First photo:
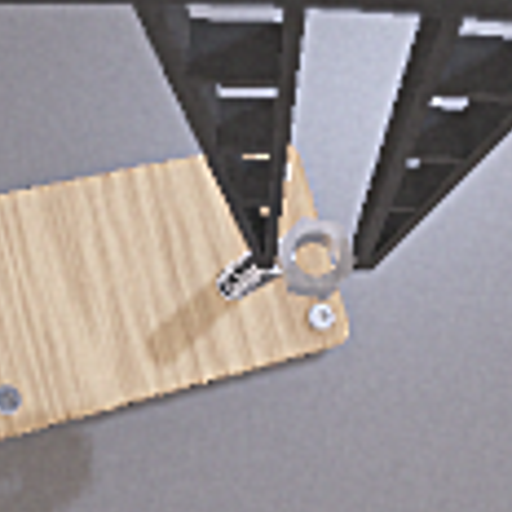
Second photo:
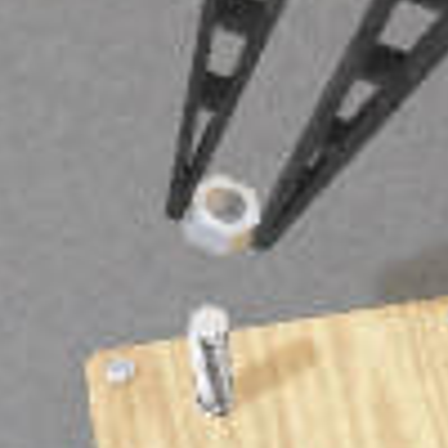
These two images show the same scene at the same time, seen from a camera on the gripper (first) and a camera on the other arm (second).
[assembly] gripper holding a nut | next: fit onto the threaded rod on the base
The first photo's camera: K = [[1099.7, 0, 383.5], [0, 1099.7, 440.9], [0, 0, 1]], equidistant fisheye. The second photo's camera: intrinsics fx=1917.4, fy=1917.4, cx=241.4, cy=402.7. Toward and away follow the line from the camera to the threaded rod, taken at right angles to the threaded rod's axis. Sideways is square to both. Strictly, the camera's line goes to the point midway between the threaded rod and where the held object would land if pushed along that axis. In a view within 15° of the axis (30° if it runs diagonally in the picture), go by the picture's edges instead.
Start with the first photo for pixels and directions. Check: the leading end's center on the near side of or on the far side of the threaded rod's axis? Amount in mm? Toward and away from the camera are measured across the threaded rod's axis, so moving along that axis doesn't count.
near side, 3.8 mm

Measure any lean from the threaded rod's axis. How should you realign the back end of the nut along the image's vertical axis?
Tilt it down

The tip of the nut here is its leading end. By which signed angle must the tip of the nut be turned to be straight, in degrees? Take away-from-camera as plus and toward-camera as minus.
-15°

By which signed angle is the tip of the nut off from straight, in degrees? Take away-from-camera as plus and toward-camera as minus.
+15°

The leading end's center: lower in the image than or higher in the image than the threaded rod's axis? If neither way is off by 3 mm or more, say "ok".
lower

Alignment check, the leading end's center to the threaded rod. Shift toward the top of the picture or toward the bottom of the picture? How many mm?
up, 3.8 mm
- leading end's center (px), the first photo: (313, 264)
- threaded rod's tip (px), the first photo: (278, 255)
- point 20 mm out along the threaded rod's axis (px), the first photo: (334, 220)
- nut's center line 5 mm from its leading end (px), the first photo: (315, 253)
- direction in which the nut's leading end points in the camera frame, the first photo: [-0.13, 0.15, 0.98]
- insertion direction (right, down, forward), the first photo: [-0.46, 0.09, 0.88]
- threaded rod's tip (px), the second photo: (208, 320)
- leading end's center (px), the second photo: (215, 225)
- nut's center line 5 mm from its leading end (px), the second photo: (225, 205)
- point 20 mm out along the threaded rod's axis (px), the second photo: (201, 229)
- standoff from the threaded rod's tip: 15.2 mm
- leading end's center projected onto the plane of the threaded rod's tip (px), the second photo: (220, 294)
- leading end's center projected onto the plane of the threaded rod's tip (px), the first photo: (272, 288)
